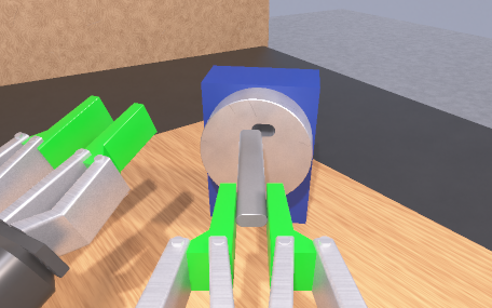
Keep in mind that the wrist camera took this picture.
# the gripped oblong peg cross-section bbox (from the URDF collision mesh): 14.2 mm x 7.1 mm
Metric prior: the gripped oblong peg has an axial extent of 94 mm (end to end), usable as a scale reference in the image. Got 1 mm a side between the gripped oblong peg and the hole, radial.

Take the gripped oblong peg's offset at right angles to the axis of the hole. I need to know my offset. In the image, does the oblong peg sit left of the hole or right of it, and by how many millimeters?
Left of it, 7.4 mm

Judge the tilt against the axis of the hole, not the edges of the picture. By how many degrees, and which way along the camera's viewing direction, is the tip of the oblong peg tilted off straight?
3° away from the camera

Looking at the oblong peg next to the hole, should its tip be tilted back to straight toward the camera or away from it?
Its tip should be tilted back toward the camera.

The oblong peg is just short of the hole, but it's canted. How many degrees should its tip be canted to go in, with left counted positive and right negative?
-7°

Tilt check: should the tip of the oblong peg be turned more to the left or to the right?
right

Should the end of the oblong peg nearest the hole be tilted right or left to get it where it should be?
right

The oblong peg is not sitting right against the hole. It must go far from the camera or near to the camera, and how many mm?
Far from the camera, by 2.8 mm.

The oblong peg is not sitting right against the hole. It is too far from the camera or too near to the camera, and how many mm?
Too near to the camera, by 2.8 mm.
